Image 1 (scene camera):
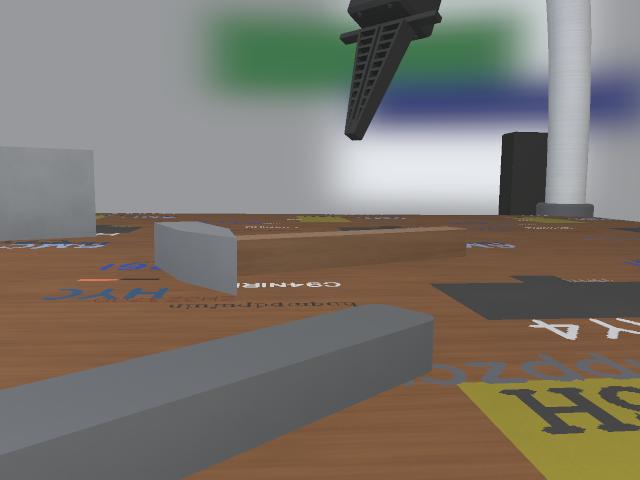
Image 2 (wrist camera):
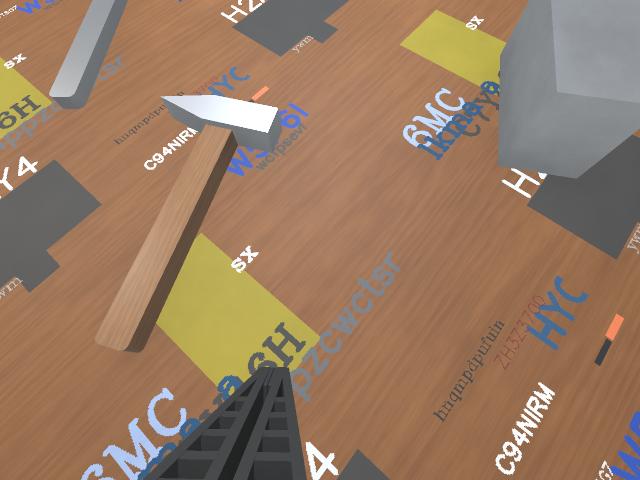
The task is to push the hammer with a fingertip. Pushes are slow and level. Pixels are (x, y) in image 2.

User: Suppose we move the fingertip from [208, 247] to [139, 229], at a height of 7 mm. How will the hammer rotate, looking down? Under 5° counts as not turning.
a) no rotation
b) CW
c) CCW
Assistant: b
